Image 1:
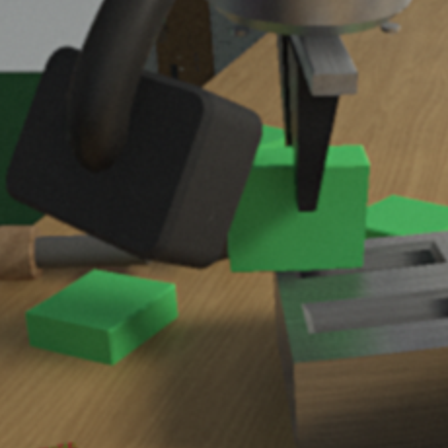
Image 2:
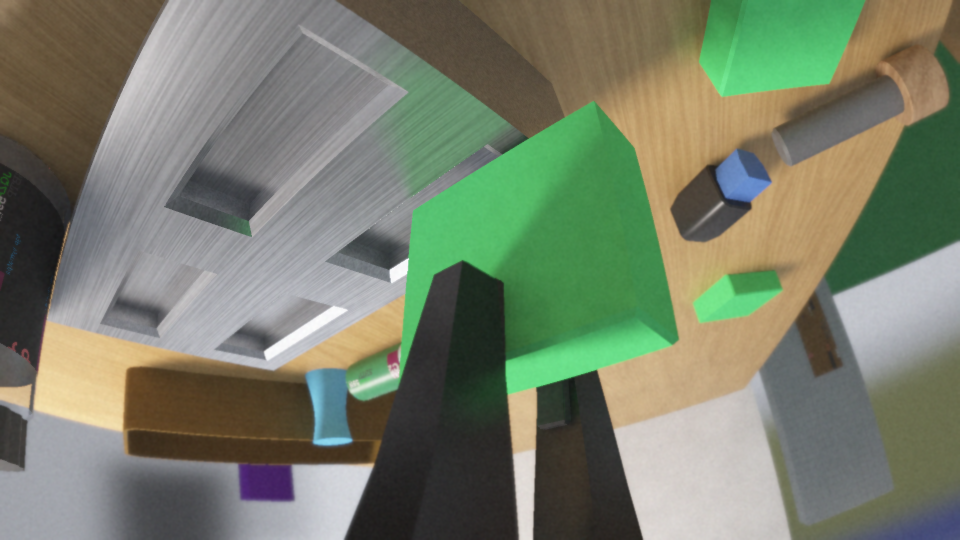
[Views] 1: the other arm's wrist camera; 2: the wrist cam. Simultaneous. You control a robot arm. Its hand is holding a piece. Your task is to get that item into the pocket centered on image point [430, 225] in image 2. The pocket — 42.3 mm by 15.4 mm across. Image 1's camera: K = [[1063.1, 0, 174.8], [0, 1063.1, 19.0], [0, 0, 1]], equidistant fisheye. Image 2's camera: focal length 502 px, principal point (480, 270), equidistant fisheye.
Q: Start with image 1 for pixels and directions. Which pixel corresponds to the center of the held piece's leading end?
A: (294, 260)

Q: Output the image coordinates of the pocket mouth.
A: (367, 259)

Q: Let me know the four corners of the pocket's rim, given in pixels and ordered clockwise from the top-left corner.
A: (296, 256), (429, 243), (439, 261), (301, 275)

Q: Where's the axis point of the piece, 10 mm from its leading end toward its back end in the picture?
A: (295, 232)

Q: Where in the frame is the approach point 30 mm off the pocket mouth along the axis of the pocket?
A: (363, 167)

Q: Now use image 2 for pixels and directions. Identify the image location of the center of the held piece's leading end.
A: (517, 176)

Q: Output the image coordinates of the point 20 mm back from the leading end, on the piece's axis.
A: (522, 273)

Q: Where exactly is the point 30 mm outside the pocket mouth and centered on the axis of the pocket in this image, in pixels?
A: (451, 369)

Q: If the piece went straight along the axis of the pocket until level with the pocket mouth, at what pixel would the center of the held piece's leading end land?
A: (514, 165)

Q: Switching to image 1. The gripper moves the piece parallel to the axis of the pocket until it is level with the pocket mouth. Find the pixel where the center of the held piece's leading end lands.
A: (294, 268)

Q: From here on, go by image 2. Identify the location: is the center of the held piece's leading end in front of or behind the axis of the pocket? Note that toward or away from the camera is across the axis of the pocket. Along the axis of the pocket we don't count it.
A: In front

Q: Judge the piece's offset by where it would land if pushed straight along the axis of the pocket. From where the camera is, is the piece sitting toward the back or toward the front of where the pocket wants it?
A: front

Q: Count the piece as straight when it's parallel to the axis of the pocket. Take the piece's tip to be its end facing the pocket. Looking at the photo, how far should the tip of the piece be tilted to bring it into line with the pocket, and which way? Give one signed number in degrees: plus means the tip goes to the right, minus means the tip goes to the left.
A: -9°

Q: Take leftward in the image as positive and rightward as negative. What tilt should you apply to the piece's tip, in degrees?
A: 9°

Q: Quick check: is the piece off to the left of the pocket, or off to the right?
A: It's off to the right.

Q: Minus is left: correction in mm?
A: -17.8 mm

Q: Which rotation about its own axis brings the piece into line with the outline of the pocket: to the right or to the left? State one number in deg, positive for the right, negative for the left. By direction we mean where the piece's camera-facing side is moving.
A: 1

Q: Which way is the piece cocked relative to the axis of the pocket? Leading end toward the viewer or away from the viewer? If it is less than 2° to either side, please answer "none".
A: Away

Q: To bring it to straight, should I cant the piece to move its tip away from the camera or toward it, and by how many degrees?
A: Tip toward the camera, 5°

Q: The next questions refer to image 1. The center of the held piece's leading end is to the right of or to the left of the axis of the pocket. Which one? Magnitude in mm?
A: 22.4 mm left

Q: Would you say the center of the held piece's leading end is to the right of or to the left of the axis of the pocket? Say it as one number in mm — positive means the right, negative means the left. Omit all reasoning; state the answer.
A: -22.4

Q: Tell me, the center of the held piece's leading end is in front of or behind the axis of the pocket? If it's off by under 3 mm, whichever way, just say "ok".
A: In front
